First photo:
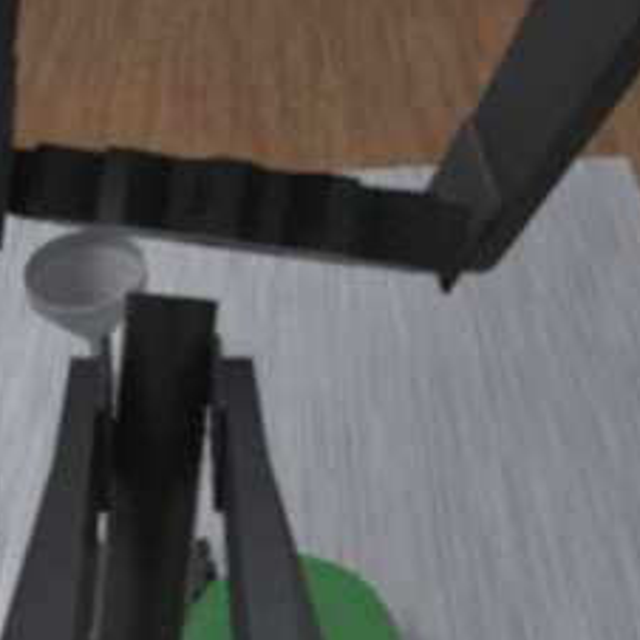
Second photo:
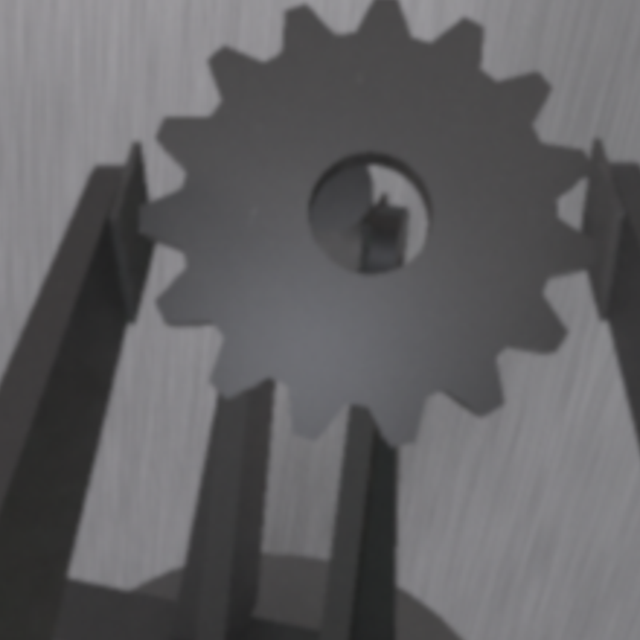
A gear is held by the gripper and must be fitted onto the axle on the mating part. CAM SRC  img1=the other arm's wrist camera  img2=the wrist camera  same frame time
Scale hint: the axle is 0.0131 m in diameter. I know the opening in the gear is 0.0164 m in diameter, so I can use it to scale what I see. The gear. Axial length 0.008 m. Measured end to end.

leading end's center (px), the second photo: (368, 223)
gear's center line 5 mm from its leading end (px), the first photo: (235, 208)
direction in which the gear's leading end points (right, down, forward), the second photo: [-0.04, 0.18, 0.98]
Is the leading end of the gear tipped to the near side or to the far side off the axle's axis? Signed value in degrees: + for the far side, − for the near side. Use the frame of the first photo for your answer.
+1
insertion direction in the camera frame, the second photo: [-0.01, 0.20, 0.98]
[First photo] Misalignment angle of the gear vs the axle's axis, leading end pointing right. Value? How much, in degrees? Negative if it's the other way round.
-2
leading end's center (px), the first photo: (229, 246)
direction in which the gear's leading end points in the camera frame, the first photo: [-0.14, 0.98, 0.11]
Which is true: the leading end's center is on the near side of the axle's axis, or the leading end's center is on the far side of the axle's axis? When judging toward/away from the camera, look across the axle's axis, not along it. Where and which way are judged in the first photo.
near side
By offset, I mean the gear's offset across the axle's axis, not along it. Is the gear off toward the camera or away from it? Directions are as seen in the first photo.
toward
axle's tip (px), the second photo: (329, 187)
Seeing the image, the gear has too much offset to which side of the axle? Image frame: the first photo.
The right
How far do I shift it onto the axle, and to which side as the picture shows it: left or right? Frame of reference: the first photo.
7 mm to the left
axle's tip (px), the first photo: (172, 295)
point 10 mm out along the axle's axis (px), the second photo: (326, 172)
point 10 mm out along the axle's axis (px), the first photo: (179, 223)
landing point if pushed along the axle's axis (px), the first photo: (224, 301)
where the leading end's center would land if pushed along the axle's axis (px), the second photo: (368, 232)
